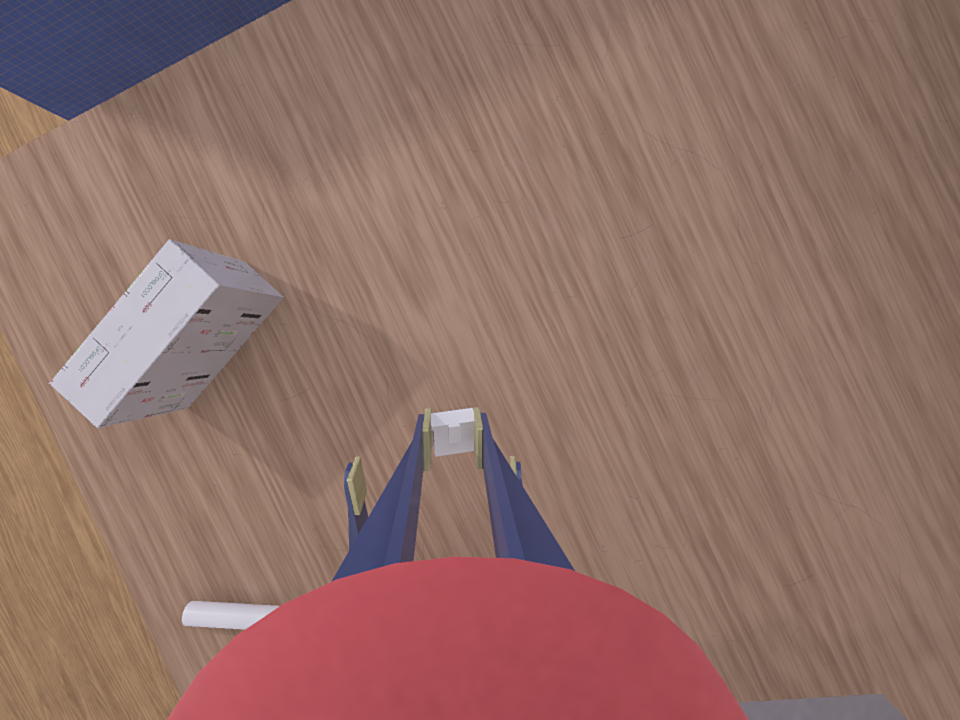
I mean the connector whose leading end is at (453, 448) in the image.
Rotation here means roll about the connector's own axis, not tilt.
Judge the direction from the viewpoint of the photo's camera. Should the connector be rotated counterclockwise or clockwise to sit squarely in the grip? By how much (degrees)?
Clockwise, 8.8°

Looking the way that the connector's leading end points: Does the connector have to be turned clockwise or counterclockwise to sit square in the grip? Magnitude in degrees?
Clockwise, 8.8°

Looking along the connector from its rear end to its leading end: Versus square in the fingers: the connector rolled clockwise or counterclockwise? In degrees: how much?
Counterclockwise, 8.8°
